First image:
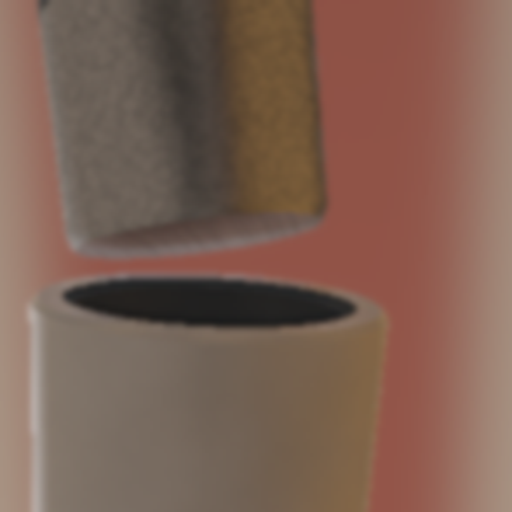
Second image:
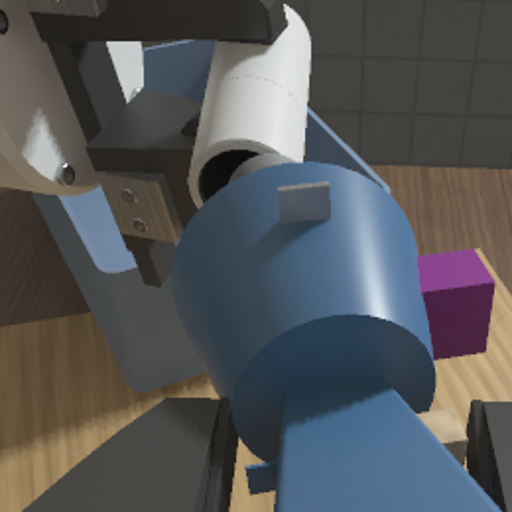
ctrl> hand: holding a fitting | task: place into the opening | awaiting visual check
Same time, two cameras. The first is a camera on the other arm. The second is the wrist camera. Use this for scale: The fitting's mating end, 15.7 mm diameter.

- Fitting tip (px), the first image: [198, 237]
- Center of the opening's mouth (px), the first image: [209, 300]
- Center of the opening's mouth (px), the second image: [244, 190]
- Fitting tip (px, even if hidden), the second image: [269, 194]
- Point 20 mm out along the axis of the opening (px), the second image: [234, 265]
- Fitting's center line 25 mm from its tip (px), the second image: [293, 267]
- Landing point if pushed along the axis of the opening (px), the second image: [270, 185]
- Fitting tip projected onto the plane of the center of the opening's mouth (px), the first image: [196, 285]

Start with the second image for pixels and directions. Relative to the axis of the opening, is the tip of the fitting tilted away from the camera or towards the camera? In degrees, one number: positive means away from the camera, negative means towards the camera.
13

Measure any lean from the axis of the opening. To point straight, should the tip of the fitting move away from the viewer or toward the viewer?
toward

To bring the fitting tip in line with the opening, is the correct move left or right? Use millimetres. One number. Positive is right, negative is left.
-4.4

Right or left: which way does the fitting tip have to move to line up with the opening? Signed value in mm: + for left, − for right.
4.4

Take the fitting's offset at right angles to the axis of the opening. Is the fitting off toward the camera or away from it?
toward

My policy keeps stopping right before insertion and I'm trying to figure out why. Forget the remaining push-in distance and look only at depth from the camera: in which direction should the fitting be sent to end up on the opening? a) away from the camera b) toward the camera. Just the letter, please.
a
